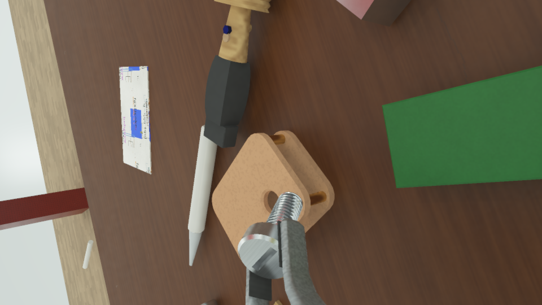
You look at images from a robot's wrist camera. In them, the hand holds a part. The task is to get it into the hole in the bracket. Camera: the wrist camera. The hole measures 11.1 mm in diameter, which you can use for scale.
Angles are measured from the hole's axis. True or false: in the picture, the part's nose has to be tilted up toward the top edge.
False
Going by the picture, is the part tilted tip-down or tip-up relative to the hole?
tip-up
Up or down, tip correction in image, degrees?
Down 29.2°
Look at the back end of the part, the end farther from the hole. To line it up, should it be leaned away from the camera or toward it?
Away
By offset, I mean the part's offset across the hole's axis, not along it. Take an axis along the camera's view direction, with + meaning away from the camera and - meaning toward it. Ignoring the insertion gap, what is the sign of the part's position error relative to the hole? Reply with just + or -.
-
